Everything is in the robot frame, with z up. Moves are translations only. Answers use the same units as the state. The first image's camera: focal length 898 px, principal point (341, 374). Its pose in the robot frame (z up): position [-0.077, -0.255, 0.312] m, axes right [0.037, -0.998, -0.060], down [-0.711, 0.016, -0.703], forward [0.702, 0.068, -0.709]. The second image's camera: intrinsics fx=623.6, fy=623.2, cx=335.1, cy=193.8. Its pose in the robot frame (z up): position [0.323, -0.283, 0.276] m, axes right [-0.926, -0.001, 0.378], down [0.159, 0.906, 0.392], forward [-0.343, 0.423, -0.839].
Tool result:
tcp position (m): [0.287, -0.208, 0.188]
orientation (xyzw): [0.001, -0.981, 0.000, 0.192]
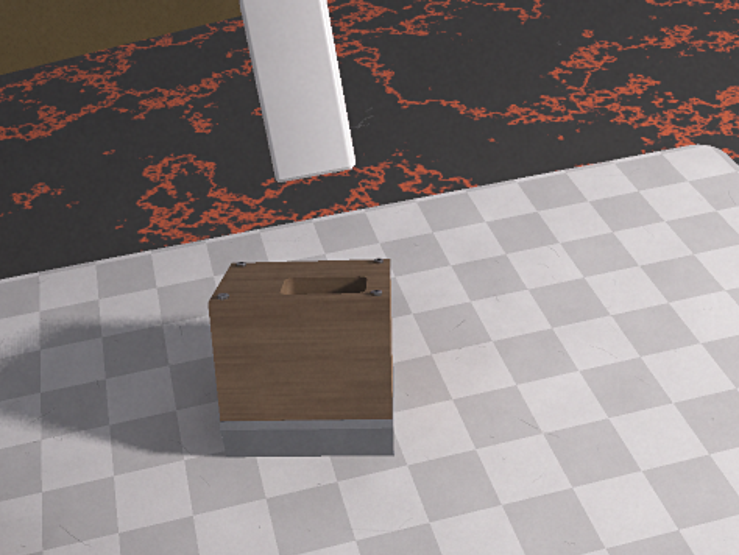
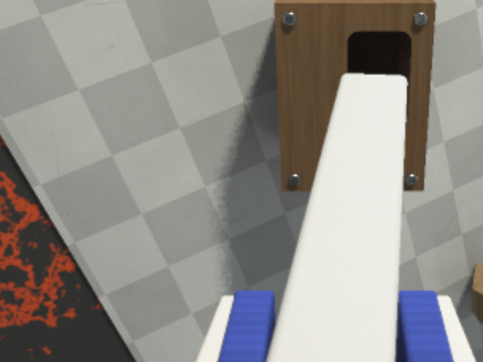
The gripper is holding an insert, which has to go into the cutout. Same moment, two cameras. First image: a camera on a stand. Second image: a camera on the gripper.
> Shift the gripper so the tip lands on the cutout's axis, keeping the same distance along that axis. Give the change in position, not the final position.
[-0.004, -0.001, 0.002]
